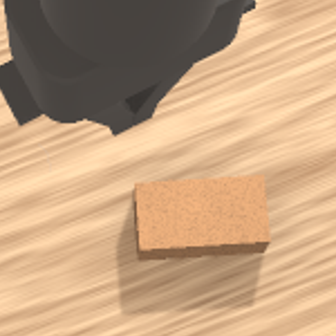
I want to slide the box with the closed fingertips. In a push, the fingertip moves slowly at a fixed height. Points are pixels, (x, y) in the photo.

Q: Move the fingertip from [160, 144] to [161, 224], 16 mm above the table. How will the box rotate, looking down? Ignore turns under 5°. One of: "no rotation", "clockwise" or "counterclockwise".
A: counterclockwise
